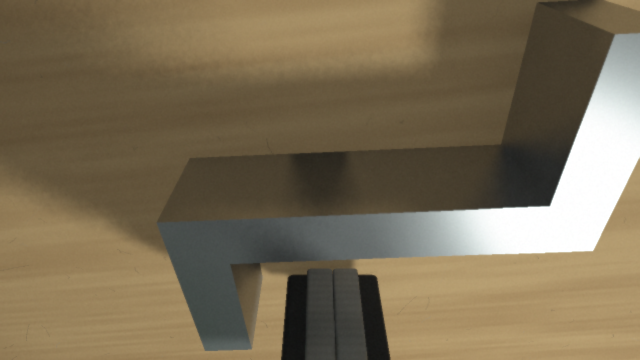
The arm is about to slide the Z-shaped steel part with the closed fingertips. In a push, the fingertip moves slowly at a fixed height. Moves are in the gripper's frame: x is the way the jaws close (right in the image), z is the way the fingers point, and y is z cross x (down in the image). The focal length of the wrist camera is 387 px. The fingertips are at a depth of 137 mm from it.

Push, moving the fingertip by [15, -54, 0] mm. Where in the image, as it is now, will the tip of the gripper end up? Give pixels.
[389, 151]

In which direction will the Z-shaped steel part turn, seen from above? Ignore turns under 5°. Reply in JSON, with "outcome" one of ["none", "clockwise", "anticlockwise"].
{"outcome": "none"}
